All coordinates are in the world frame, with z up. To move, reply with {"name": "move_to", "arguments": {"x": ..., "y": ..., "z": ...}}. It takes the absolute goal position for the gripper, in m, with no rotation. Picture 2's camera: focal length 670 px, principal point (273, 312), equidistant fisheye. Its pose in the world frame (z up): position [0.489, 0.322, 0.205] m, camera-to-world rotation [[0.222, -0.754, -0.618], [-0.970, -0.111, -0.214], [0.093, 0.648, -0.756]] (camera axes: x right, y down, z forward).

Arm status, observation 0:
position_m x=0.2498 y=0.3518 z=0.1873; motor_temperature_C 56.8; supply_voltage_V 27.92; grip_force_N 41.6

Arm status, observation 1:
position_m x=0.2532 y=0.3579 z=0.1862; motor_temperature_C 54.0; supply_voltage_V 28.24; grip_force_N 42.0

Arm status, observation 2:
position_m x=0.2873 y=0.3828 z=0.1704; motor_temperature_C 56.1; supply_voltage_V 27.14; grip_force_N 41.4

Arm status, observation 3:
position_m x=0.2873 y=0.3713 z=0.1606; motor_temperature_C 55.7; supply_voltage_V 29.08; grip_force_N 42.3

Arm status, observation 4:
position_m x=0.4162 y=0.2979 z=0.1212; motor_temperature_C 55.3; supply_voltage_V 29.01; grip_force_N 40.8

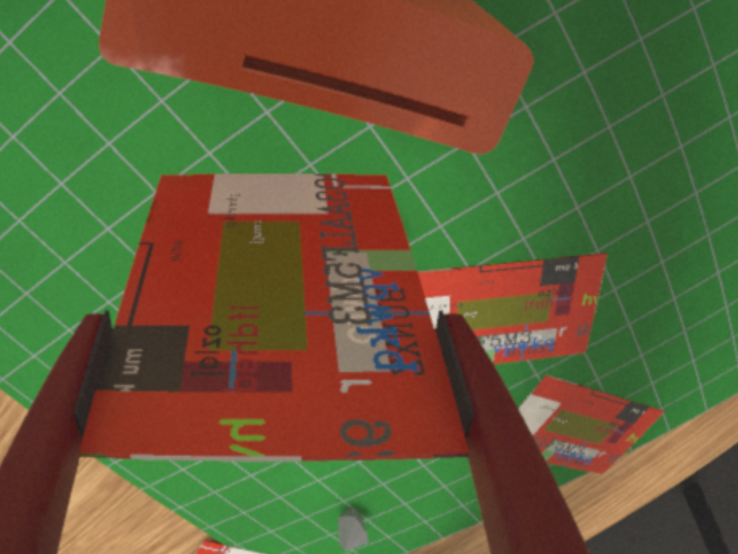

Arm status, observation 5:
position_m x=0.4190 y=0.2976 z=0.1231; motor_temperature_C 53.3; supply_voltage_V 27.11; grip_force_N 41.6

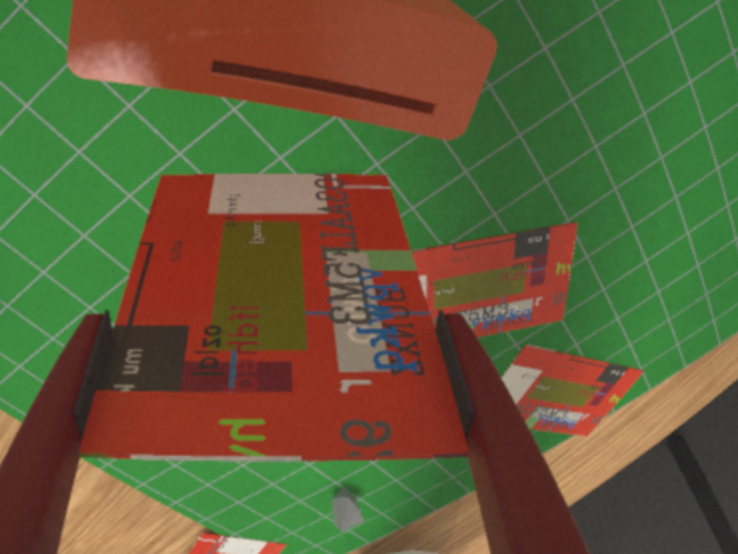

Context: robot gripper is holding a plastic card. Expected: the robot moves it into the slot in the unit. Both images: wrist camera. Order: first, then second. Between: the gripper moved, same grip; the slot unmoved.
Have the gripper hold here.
{"name": "move_to", "arguments": {"x": 0.4190, "y": 0.2976, "z": 0.1231}}
